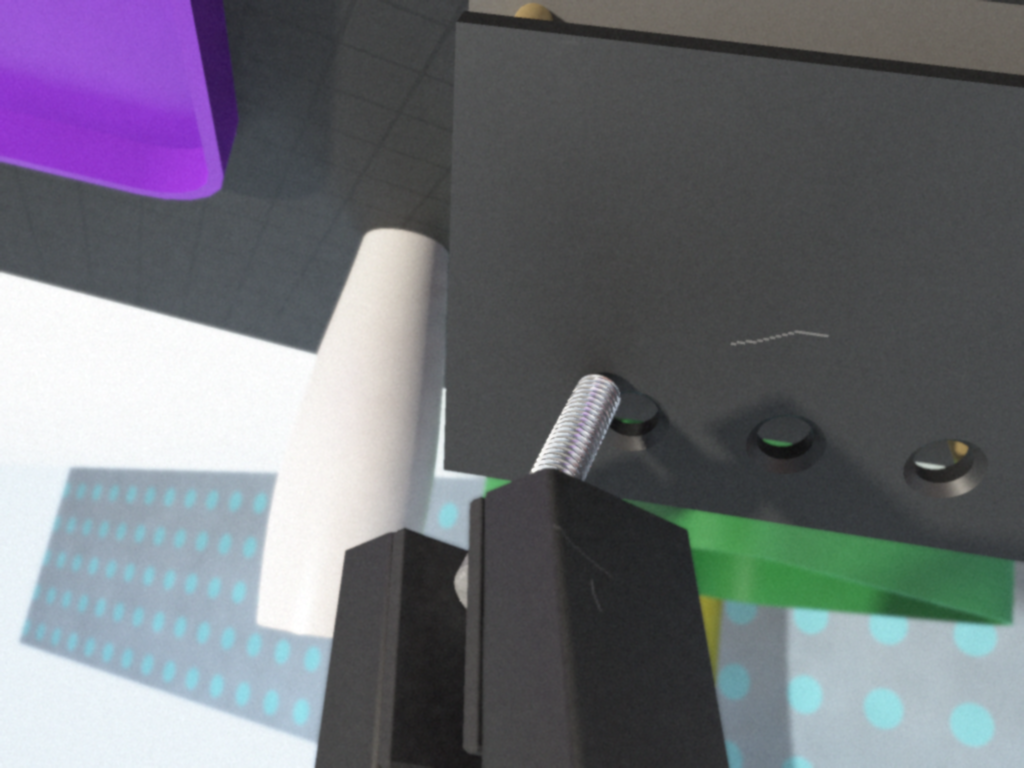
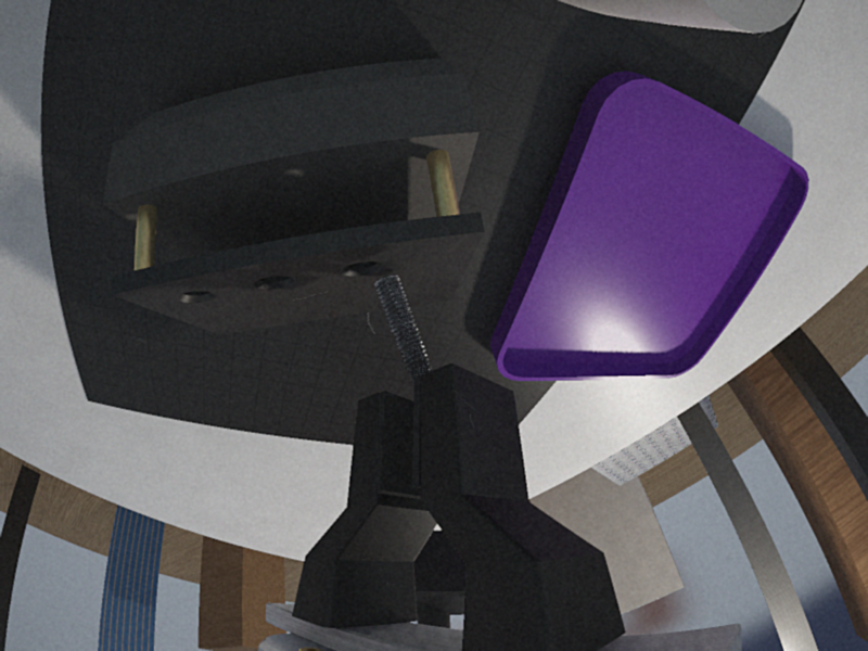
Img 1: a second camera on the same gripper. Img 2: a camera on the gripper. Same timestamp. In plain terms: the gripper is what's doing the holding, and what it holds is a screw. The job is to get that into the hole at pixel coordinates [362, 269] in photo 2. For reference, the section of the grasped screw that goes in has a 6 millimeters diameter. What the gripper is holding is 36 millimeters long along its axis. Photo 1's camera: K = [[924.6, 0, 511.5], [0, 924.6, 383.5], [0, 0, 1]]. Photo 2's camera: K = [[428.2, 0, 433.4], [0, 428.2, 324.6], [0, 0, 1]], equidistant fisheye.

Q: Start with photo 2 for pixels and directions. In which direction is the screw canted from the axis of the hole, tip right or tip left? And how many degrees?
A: 11 deg left
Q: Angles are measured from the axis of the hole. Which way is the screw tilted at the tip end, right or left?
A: Left
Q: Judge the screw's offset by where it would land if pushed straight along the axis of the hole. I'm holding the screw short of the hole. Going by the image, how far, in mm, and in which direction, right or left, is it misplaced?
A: 4.9 mm, right
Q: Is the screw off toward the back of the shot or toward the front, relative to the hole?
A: Toward the back
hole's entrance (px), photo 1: [630, 421]
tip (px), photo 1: [598, 392]
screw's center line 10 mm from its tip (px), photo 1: [575, 440]
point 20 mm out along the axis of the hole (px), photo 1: [621, 530]
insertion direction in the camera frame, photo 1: [0.16, -0.59, 0.79]
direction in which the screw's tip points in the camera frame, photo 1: [0.35, -0.56, 0.75]
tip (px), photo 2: [386, 279]
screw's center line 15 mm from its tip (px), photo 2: [408, 340]
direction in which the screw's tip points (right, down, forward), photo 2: [-0.35, -0.93, 0.14]
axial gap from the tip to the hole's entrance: 1.7 mm
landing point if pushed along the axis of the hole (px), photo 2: [385, 272]
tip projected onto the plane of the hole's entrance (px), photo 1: [599, 384]
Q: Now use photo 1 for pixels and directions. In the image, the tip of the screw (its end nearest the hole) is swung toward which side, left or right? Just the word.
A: right
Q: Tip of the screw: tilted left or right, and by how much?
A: Right by 11°
